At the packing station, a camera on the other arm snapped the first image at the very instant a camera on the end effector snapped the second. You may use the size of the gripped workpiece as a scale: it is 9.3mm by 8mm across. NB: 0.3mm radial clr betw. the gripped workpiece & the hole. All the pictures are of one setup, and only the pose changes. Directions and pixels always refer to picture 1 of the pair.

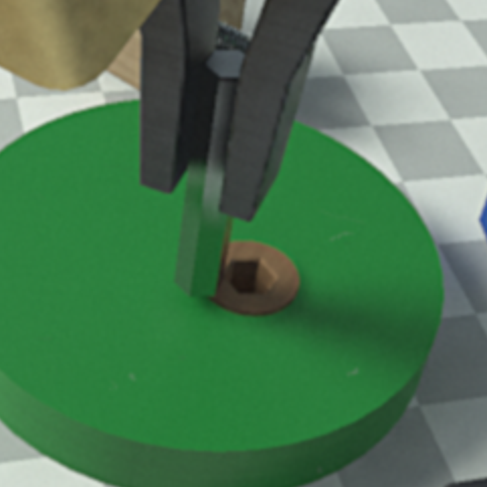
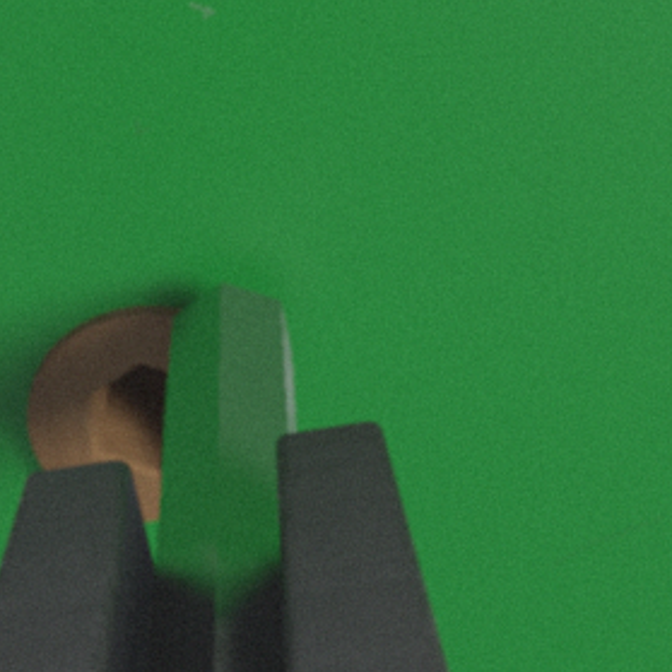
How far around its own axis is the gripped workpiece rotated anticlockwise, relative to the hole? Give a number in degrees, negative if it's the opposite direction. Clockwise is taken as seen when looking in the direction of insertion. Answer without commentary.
3.8
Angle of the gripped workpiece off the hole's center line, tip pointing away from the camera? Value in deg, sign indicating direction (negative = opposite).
0.0
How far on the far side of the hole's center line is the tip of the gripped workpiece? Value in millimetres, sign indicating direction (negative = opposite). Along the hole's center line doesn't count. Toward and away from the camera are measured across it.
-5.1
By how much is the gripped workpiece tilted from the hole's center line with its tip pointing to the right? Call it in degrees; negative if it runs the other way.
0.0
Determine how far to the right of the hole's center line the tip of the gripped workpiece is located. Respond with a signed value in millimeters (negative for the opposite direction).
-9.1
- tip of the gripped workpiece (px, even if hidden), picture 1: [198, 282]
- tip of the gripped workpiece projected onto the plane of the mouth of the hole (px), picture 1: [197, 286]

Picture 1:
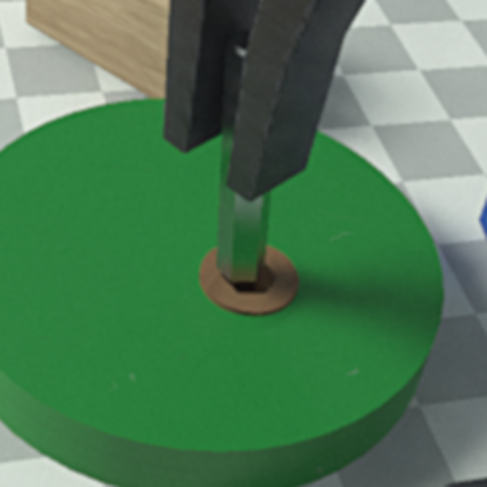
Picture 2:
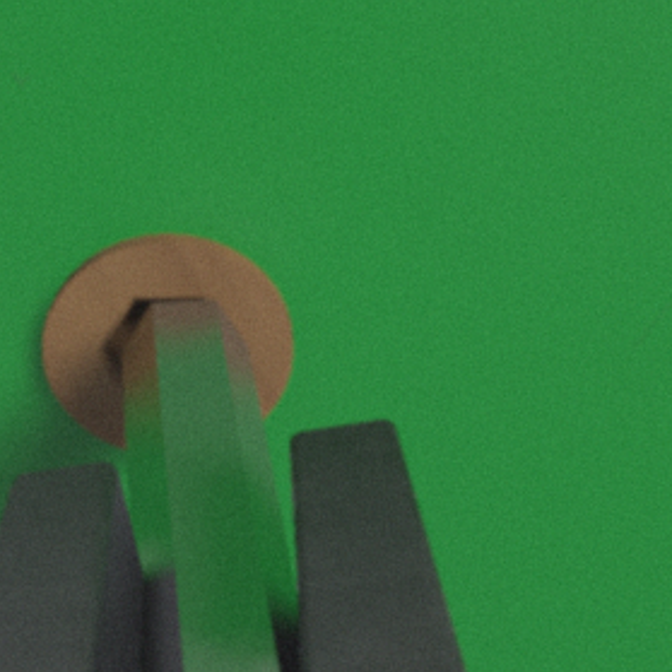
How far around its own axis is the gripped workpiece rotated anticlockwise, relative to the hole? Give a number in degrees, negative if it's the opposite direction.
0.3
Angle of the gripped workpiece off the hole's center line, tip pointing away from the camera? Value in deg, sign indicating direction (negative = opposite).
-2.6
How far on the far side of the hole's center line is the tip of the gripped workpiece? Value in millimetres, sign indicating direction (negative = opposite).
0.0
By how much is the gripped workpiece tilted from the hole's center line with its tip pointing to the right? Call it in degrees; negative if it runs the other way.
5.0
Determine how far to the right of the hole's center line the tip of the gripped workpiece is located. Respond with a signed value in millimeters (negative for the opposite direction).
-1.9
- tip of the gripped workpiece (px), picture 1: [240, 268]
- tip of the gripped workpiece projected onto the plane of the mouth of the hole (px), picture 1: [239, 273]

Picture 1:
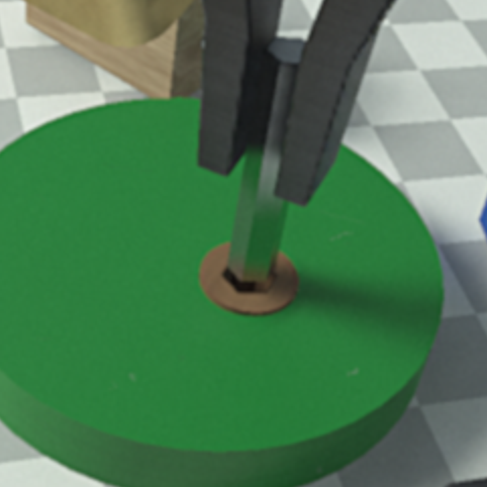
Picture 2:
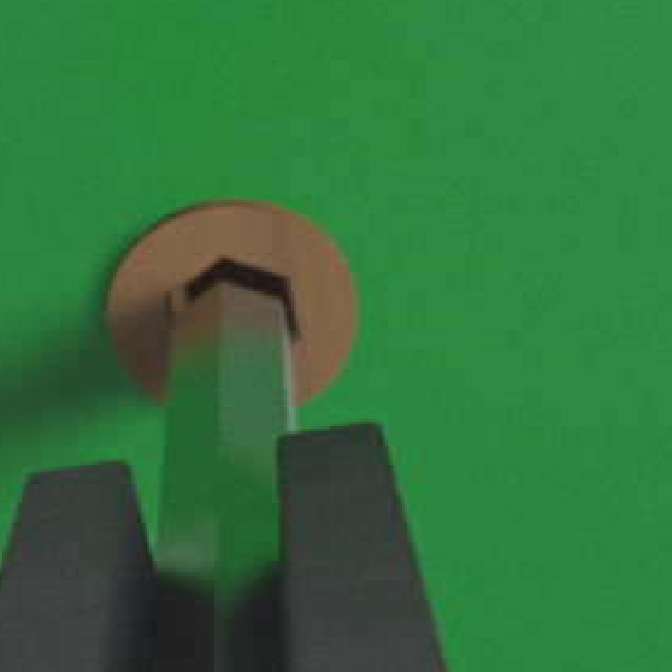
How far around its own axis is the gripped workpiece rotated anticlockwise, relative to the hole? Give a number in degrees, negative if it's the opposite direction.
0.0
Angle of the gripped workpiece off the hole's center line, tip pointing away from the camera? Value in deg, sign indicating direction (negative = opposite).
0.0
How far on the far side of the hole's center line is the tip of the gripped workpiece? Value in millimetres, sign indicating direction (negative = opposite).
0.0
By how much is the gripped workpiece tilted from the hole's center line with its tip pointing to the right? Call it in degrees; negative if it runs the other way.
0.0
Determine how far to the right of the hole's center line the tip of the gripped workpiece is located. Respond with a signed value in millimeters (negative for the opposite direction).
0.0
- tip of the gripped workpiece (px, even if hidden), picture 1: [250, 267]
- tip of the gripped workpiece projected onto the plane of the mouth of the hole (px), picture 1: [249, 275]

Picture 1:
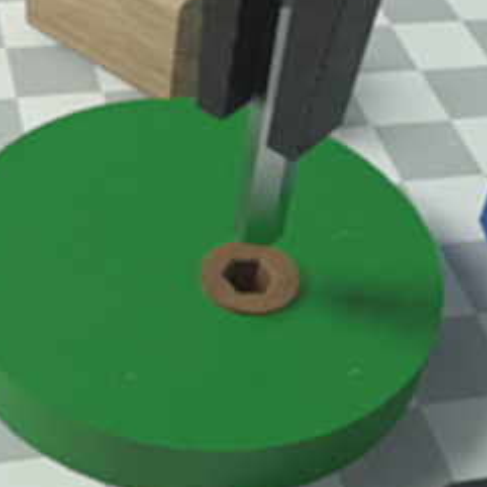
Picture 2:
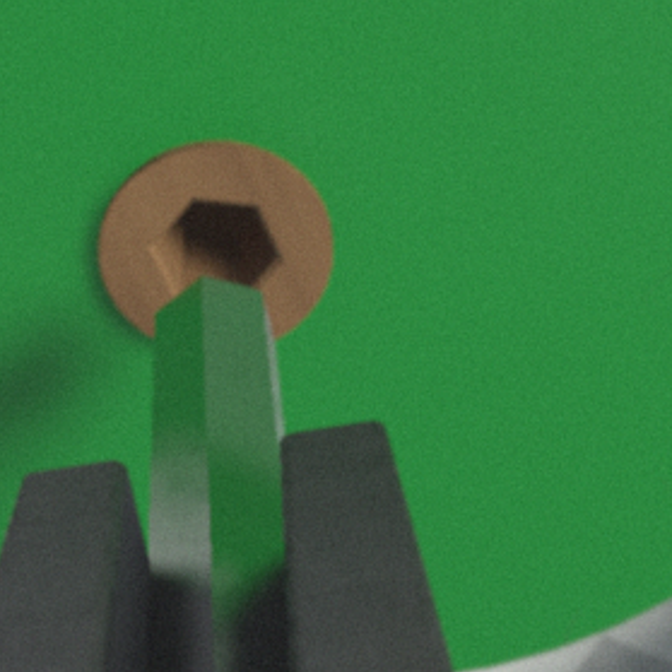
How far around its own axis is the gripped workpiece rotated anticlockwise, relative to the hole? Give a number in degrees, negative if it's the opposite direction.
-11.4
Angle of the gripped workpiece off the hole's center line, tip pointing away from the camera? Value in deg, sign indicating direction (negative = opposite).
-2.4
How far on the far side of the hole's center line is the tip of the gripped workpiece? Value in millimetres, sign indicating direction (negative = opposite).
0.0
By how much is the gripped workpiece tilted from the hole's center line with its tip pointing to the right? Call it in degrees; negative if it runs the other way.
0.7
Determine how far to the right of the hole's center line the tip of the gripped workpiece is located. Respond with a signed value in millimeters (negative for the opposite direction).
0.0
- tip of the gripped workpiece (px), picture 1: [257, 233]
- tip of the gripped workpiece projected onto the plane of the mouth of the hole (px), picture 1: [249, 275]

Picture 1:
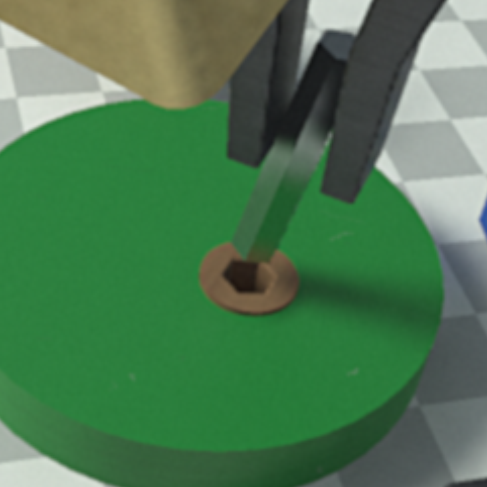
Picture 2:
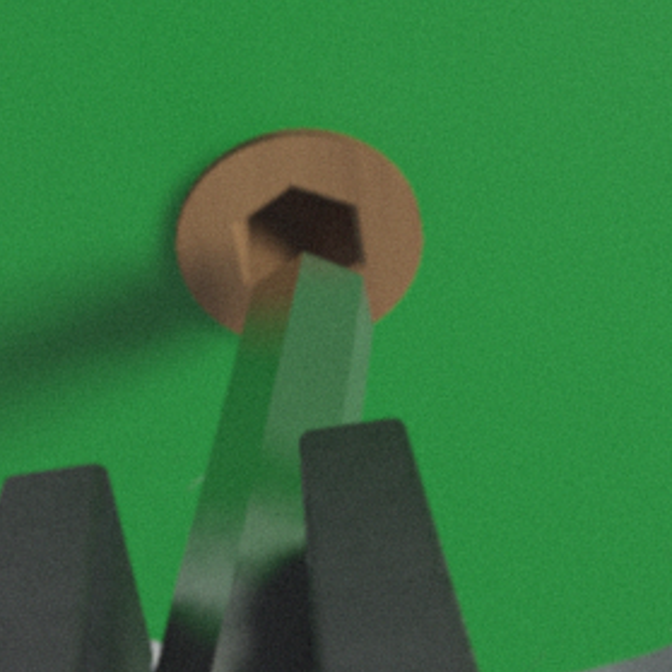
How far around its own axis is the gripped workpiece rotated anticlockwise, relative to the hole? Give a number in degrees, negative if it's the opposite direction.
1.2
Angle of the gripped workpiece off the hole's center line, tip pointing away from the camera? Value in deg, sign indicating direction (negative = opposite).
3.0
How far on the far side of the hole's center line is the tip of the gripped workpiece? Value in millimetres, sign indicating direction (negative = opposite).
1.4
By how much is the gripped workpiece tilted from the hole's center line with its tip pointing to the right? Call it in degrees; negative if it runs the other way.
-9.4
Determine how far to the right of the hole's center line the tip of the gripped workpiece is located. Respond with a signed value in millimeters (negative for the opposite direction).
-0.2
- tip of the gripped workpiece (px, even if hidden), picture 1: [253, 247]
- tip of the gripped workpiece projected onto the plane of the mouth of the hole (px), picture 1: [249, 270]

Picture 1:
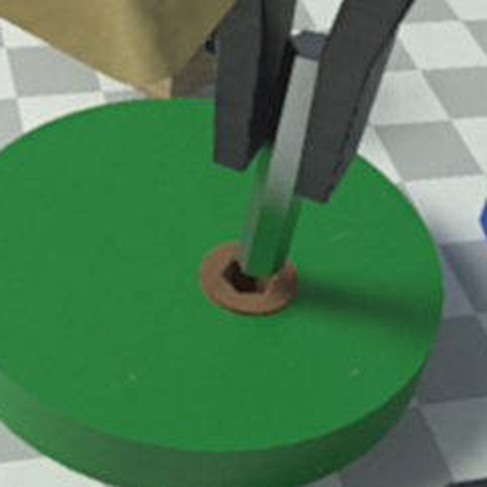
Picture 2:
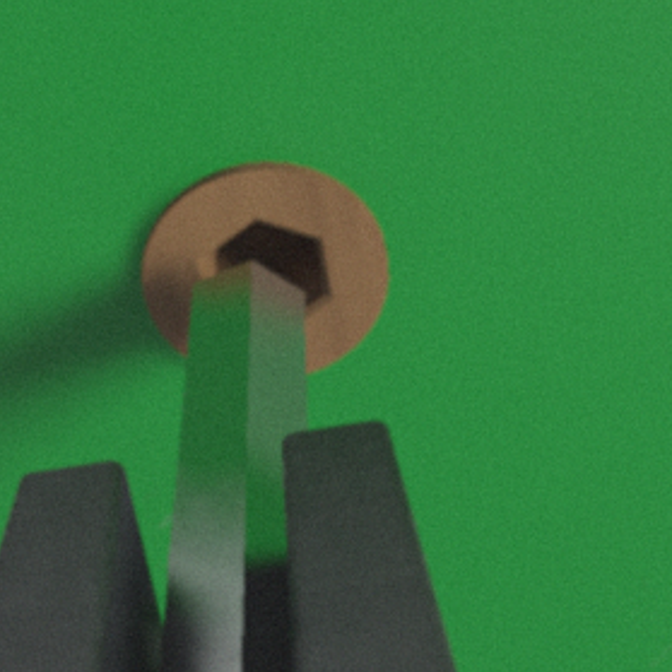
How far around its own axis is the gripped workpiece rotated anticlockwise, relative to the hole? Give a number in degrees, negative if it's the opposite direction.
-15.1
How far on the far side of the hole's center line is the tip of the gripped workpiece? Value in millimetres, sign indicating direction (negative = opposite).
-0.6
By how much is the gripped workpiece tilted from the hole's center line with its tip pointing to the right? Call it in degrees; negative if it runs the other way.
-2.2
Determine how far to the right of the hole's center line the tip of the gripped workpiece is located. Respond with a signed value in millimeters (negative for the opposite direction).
1.4
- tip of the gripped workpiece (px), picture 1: [259, 263]
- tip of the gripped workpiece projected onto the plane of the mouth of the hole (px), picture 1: [256, 279]
